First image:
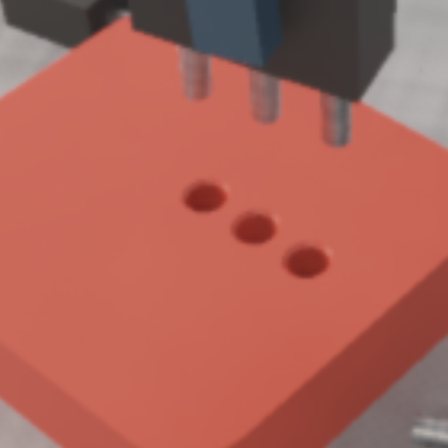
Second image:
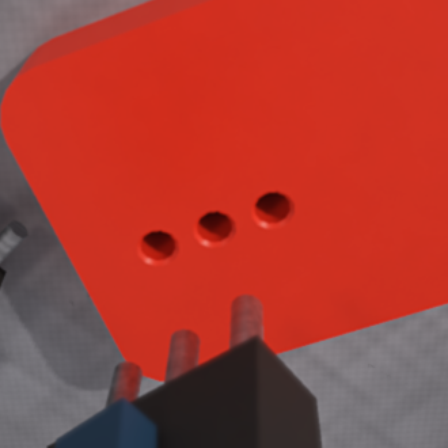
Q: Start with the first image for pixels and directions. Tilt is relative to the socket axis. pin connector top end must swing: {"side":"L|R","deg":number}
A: {"side":"L","deg":3}

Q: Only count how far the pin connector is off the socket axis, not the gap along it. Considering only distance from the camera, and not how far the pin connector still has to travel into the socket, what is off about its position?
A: It is too close to the camera

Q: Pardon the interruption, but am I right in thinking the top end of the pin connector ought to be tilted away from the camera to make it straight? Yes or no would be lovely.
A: Yes

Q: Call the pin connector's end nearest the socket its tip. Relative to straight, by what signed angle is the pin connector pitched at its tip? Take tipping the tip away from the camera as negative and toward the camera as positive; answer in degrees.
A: -5°

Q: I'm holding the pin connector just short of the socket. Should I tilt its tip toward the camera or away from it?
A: Toward the camera.

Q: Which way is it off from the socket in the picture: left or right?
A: Right

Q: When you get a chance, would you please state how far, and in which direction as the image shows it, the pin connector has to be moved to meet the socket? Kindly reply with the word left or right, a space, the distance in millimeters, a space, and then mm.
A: left 4 mm

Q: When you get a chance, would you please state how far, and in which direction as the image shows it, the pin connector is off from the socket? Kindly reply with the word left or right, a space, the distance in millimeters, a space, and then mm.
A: right 4 mm

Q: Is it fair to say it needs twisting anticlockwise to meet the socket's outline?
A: No

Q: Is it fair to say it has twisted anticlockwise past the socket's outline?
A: Yes

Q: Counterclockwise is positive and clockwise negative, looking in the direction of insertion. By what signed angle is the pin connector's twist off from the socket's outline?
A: +18°
